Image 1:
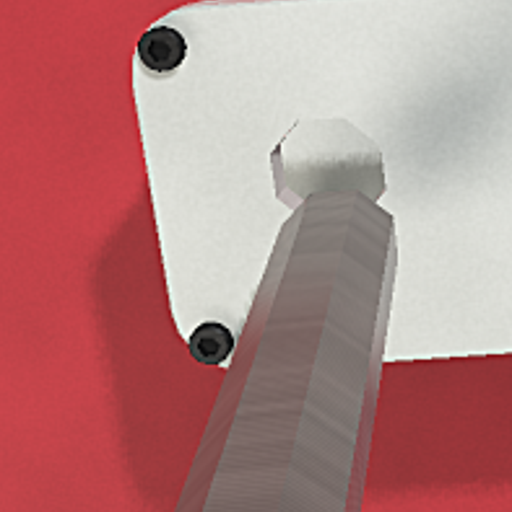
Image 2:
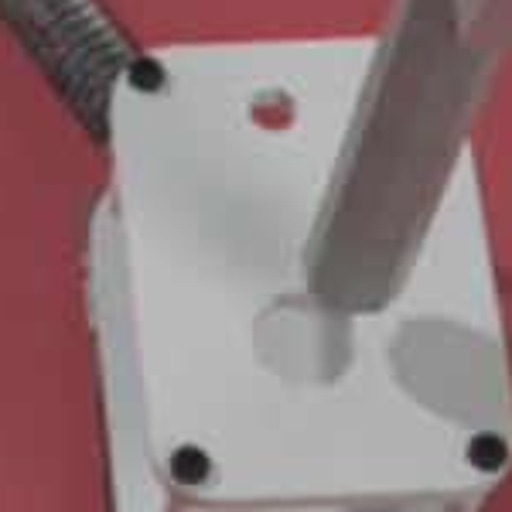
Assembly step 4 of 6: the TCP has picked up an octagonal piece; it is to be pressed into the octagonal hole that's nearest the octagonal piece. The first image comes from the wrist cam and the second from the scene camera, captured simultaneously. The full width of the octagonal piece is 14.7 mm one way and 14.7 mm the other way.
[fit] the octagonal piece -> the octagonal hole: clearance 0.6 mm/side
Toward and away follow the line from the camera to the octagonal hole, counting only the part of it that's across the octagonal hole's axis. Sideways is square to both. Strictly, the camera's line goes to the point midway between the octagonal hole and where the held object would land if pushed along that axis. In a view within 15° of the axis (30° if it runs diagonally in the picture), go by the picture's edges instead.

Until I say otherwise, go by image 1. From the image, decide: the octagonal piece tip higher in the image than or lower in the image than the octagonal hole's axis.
lower
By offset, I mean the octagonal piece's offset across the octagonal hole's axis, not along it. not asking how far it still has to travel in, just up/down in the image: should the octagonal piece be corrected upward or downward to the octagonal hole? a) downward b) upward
b
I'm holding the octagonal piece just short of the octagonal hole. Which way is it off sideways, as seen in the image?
Right.
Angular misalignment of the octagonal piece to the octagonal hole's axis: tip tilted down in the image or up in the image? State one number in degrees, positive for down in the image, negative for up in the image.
-4
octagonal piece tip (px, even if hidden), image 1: (340, 238)
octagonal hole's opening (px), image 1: (328, 172)
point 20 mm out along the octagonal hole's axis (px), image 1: (291, 219)
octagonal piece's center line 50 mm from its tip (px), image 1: (287, 449)
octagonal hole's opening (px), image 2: (304, 338)
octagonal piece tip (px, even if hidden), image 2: (351, 276)
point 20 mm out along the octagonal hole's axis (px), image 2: (324, 280)
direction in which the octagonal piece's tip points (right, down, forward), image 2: [-0.04, 0.56, 0.83]
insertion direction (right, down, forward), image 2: [0.02, 0.46, 0.89]
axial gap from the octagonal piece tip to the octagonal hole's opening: 0.0129 m
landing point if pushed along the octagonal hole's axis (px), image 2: (338, 313)
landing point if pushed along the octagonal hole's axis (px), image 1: (361, 207)
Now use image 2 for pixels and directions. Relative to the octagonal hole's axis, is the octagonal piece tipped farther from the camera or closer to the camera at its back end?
farther
